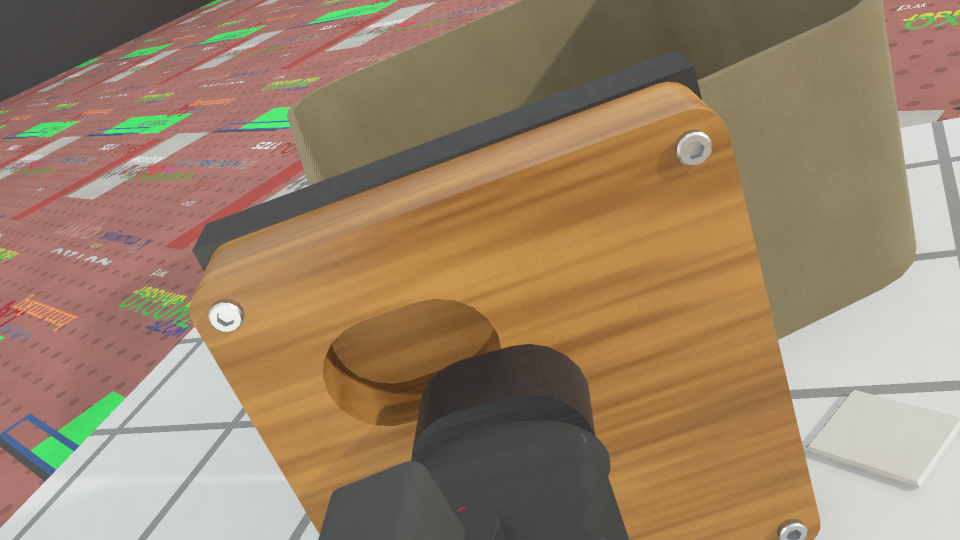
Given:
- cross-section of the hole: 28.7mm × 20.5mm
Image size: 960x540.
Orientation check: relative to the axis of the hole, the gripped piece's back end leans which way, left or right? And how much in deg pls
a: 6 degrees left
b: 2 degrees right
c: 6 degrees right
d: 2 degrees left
a

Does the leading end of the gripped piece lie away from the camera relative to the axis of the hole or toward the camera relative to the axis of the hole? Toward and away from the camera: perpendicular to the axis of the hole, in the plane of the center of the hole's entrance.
away

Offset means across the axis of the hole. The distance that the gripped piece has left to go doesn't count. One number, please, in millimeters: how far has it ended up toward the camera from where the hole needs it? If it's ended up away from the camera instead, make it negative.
-7.2 mm

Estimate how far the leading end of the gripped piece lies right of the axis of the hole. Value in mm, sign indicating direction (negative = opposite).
14.1

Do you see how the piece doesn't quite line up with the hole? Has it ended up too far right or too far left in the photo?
It's ended up too far right.

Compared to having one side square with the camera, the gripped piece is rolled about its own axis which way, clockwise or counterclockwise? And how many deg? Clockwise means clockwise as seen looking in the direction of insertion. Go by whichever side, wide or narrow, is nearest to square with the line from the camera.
19 degrees counterclockwise

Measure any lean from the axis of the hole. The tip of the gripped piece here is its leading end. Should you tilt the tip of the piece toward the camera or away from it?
toward

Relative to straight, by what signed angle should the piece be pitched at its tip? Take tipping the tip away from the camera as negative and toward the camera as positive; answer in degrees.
+2°

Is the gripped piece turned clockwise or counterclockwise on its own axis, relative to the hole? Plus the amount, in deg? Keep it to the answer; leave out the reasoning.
1 degree clockwise

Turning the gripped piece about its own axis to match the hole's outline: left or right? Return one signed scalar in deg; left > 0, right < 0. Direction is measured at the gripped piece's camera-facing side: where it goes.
1
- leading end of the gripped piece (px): (504, 399)
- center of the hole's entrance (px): (412, 364)
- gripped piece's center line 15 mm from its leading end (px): (503, 457)
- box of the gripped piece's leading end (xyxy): [426, 344, 584, 452]
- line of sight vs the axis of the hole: 33 degrees
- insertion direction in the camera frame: [-0.07, -0.45, 0.89]
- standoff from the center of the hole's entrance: 1.5 mm
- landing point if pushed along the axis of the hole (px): (503, 394)
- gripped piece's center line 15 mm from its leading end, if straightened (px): (514, 459)
